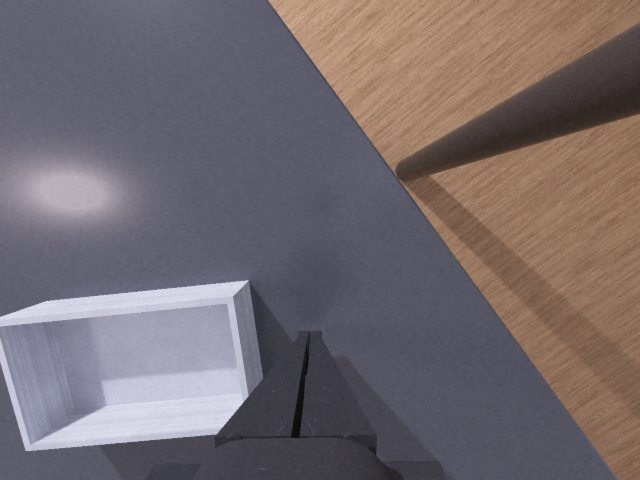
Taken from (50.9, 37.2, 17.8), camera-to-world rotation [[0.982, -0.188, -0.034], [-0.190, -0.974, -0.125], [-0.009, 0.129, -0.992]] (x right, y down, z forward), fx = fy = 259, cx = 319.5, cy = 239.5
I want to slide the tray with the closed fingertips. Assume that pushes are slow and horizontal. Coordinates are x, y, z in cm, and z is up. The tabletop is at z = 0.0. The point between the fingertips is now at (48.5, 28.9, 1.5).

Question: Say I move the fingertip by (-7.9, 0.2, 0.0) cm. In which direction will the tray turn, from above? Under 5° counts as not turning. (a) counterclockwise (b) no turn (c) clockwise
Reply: b

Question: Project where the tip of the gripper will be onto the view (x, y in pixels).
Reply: (195, 353)

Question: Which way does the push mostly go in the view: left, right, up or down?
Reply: left
